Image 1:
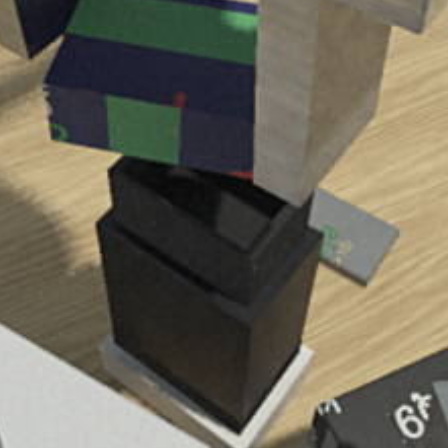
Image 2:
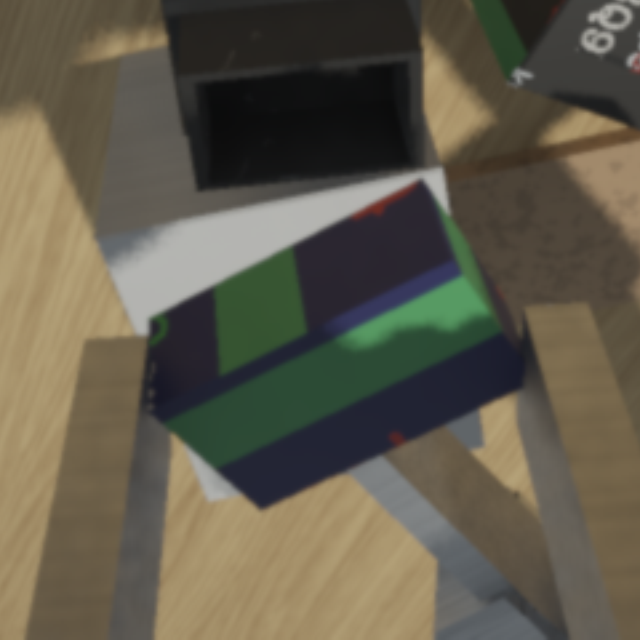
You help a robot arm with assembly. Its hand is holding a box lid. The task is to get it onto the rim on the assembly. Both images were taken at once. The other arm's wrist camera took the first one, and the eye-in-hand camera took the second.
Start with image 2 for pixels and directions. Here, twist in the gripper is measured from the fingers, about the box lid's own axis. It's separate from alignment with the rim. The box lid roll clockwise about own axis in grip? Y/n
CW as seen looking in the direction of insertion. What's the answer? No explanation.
no
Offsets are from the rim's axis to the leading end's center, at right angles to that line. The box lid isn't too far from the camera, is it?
Yes, it is.
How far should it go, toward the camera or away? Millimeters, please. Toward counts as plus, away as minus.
+7 mm
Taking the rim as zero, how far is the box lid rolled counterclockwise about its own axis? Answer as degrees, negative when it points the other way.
25.4
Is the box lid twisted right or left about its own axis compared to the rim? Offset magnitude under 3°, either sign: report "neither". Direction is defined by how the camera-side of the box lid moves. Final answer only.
left
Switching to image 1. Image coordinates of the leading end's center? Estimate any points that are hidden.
(186, 106)
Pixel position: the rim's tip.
(210, 177)
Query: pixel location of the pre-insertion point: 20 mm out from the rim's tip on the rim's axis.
(211, 102)
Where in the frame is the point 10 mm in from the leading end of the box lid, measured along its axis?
(188, 60)
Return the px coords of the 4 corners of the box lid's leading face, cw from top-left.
(95, 35), (309, 73), (291, 187), (51, 141)
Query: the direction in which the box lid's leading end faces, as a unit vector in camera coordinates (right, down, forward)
[-0.03, 0.63, 0.77]
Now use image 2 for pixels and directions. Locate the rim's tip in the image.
(306, 124)
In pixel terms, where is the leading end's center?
(330, 304)
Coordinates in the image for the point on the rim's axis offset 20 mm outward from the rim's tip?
(320, 228)
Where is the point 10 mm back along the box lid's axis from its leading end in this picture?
(344, 375)
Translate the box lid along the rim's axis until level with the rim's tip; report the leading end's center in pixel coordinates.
(311, 163)
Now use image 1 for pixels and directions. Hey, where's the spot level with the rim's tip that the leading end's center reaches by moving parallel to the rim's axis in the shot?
(187, 203)
